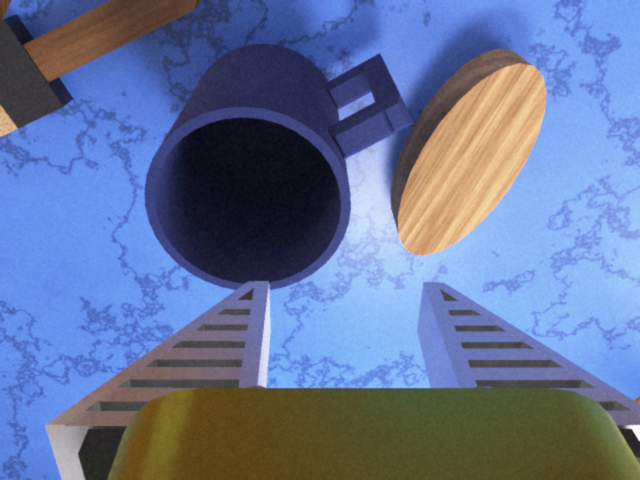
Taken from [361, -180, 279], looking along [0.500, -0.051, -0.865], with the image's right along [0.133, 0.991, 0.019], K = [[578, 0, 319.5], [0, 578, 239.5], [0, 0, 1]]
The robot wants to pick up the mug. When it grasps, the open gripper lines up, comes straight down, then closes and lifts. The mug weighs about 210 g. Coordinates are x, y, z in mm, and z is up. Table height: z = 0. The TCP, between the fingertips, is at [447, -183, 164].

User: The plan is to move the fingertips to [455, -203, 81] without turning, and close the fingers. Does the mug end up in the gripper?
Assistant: No

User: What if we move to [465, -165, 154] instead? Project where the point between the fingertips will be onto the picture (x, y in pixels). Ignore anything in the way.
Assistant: [416, 327]

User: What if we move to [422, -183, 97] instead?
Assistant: [324, 118]
